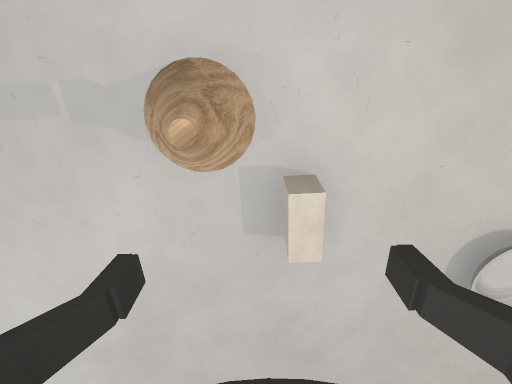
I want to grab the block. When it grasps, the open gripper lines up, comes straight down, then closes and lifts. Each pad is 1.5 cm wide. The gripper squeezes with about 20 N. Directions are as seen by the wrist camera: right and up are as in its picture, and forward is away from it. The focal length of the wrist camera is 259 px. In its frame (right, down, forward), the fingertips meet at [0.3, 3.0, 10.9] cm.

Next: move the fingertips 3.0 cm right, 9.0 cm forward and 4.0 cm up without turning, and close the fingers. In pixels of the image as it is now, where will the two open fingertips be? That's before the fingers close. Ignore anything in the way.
[231, 182] and [365, 177]

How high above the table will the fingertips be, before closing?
1.3 cm

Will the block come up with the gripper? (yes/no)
yes
